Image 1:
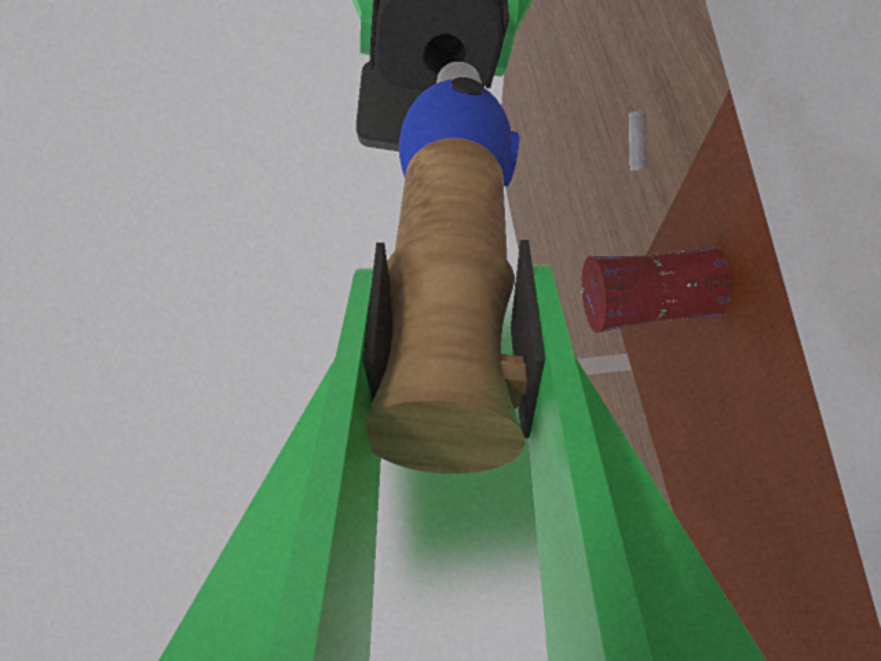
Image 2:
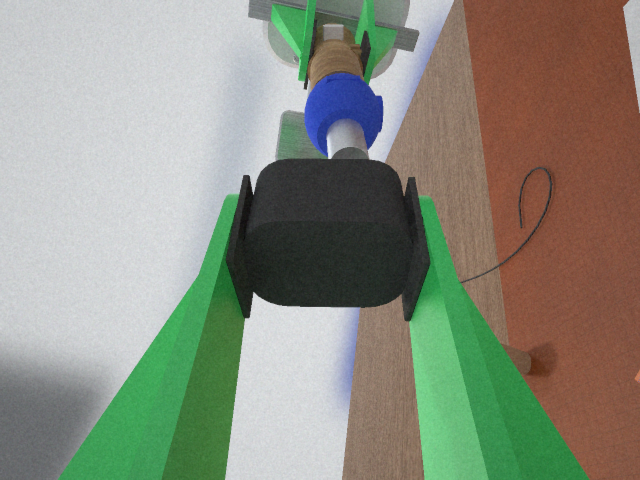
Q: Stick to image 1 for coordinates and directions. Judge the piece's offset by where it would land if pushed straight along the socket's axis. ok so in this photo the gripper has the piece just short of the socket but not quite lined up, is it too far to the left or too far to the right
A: too far to the right

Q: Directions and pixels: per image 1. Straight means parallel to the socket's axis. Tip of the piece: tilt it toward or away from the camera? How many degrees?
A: Toward, 4°

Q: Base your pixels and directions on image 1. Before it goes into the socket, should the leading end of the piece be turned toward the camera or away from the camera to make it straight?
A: toward

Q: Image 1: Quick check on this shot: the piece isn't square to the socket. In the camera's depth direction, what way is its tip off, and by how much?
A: Away from the camera, 4°

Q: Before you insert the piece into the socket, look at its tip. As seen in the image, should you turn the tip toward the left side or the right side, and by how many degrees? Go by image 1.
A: The left side, 2 degrees

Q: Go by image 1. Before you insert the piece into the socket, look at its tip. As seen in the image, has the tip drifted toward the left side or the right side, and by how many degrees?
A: The right side, 2 degrees

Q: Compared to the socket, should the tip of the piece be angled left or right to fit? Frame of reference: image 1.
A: Left.

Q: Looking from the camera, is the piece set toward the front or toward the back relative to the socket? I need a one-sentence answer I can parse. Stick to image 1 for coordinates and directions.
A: It is set toward the front.

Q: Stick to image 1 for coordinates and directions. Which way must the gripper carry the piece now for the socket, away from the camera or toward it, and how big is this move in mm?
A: Away from the camera, 1.7 mm.
